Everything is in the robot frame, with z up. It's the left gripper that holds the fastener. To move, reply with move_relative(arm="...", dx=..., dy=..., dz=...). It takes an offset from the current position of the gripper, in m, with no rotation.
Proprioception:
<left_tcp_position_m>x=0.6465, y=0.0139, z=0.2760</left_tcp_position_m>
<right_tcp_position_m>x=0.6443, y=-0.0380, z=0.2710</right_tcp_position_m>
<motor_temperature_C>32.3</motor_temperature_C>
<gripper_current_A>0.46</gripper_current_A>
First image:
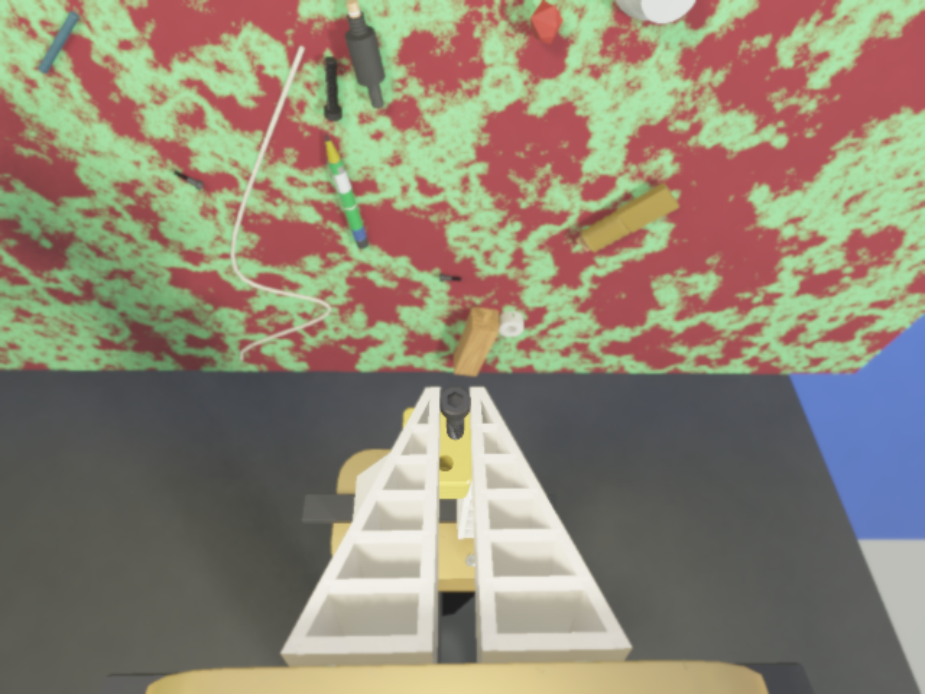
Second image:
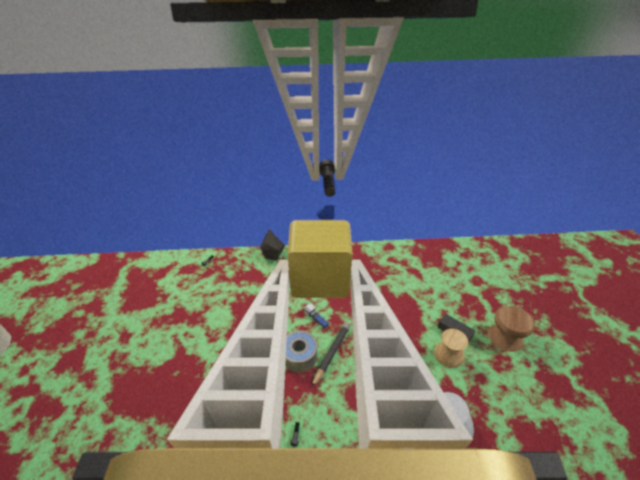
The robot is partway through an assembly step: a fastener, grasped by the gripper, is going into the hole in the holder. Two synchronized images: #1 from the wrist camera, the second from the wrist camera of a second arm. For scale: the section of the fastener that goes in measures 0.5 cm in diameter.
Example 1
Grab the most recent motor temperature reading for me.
32.3 C
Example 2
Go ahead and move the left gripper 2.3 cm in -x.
move_relative(arm="left", dx=-0.0230, dy=0.0000, dz=0.0000)
